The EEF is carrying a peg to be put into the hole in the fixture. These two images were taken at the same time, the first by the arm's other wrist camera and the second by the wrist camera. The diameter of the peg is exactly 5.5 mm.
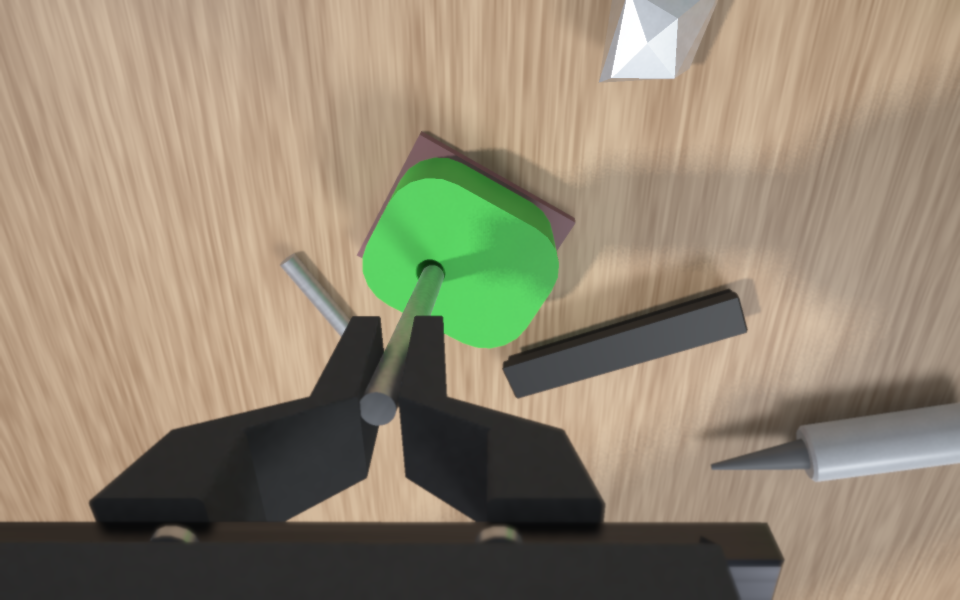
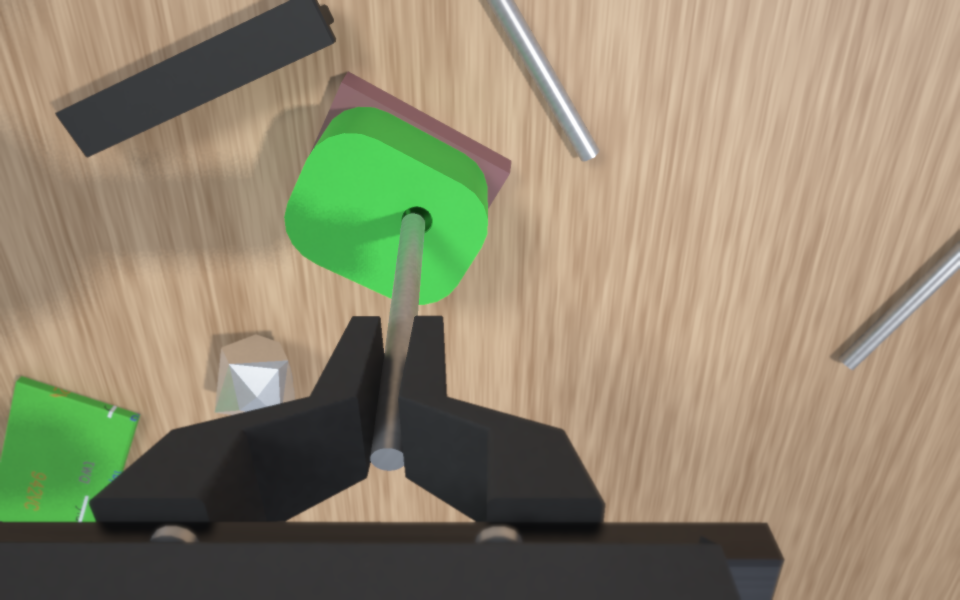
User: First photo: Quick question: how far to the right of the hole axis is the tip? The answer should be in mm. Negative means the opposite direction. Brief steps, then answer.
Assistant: Tip at (432,276), hole at (430,272)
Gap along the axis ≈ 1.8 mm
Pushed straight in, it lands at (433,273)
Its miss has a component of 3.0 px to the right
Scale that way ≈ 4.11 px/mm
Offset = 3.0 / 4.11 = 0.7 mm
Answer: 0.7

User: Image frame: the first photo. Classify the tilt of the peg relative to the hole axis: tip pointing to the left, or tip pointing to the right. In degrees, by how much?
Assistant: 3° right

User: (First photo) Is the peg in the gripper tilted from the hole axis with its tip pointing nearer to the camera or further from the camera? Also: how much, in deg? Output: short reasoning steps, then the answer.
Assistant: If it were straight, the peg would be seen about 24° from end-on
It's seen about 18° from end-on
Its back end leans 24 - 18 = 6° nearer to the camera, so its tip points further from the camera
Answer: 6° further
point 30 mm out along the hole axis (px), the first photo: (416,330)
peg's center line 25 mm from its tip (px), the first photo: (418,311)
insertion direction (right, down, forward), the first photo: [0.03, -0.43, 0.90]
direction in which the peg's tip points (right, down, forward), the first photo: [0.05, -0.32, 0.95]
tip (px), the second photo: (413,223)
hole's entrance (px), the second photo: (417,220)
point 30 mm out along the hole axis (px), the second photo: (404,286)
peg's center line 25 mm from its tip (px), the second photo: (406,289)
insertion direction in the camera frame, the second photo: [0.00, -0.53, 0.85]
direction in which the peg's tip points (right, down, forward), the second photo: [-0.02, -0.62, 0.78]
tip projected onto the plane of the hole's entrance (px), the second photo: (414,220)
